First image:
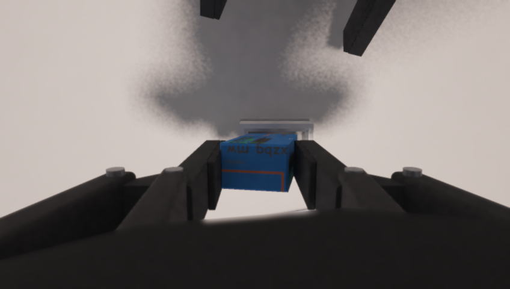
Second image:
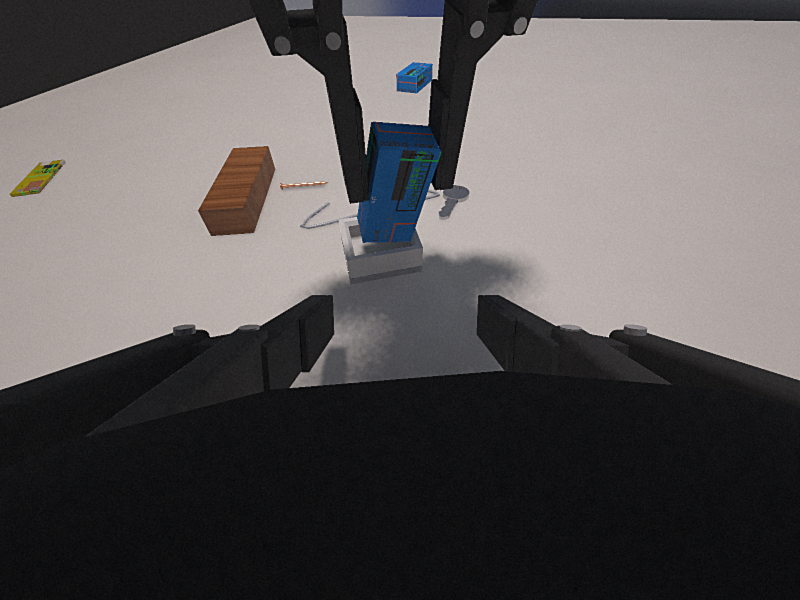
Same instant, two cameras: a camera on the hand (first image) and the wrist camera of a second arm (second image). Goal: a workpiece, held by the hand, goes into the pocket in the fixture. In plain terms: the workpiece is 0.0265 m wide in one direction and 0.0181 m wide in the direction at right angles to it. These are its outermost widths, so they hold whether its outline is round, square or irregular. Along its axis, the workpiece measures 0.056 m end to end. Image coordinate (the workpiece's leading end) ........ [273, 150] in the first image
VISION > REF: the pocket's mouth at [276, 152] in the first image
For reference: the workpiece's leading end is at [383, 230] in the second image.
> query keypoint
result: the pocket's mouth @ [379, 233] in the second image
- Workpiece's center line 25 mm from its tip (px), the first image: [266, 156]
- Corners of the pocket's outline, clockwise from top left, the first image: [247, 132], [305, 132], [303, 172], [248, 172]
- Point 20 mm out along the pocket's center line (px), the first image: [278, 161]
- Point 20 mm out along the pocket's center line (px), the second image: [377, 204]
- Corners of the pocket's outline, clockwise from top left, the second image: [347, 223], [402, 215], [412, 243], [354, 253]
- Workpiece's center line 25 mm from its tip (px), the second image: [392, 194]
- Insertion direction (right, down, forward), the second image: [0.00, 0.58, 0.81]
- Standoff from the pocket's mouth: 3.6 mm
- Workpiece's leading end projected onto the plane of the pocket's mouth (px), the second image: [383, 235]
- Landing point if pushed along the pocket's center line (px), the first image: [272, 148]

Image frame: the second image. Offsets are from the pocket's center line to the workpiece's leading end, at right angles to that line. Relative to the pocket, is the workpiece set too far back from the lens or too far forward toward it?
Too far forward toward the lens, 1.9 mm.

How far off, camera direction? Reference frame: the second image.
1.9 mm too close to the camera.

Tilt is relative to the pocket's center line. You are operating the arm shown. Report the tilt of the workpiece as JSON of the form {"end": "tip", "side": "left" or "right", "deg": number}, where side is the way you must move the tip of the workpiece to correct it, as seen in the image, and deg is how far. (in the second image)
{"end": "tip", "side": "right", "deg": 12}

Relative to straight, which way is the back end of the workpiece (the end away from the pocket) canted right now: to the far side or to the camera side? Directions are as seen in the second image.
Camera side
